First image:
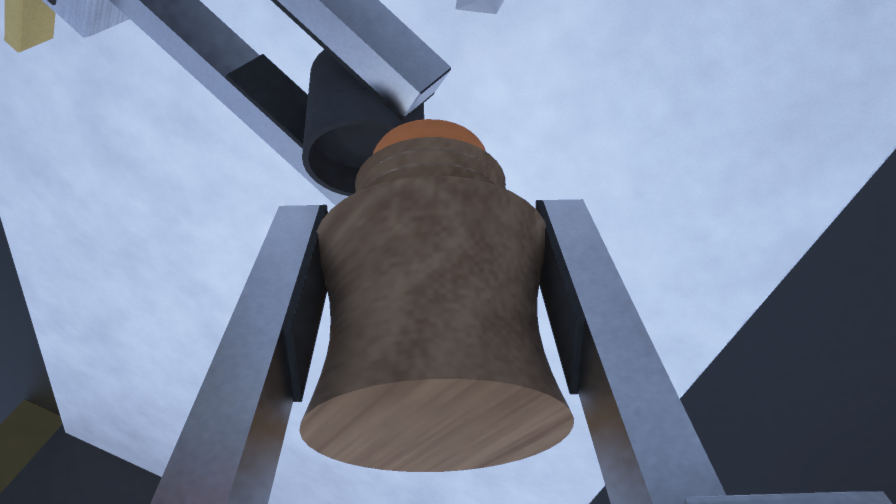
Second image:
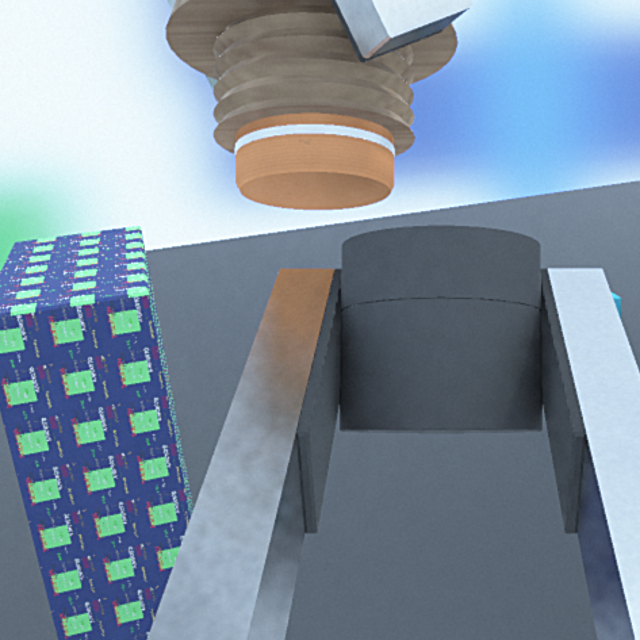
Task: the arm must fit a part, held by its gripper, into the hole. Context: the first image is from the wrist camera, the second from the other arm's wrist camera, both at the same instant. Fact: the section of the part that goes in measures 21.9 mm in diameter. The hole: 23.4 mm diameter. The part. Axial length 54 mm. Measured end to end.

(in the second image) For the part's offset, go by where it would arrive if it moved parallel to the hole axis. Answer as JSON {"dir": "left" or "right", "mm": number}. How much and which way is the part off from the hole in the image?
{"dir": "left", "mm": 16.9}
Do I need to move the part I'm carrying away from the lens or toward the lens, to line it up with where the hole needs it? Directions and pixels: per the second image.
I need to move it toward the lens.
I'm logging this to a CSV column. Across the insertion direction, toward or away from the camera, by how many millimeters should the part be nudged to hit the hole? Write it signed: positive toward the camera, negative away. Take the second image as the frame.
7.8
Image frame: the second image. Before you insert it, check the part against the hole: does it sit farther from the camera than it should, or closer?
Farther
